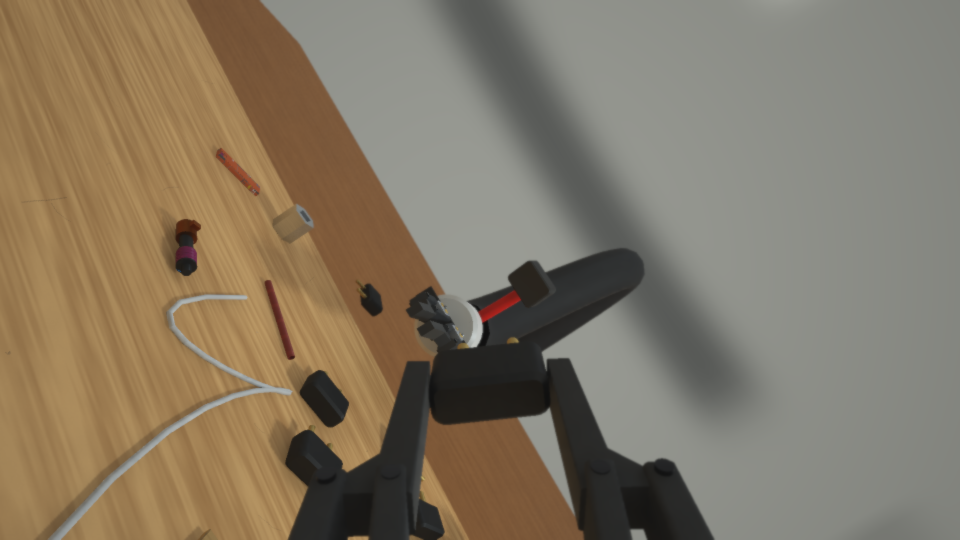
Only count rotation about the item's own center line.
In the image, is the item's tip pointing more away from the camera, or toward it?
away
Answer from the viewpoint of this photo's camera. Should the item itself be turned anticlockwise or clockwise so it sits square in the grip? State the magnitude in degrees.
clockwise, 6°
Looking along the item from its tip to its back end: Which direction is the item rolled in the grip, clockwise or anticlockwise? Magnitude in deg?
clockwise, 6°
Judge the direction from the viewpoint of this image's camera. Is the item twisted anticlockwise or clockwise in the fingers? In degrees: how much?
anticlockwise, 6°
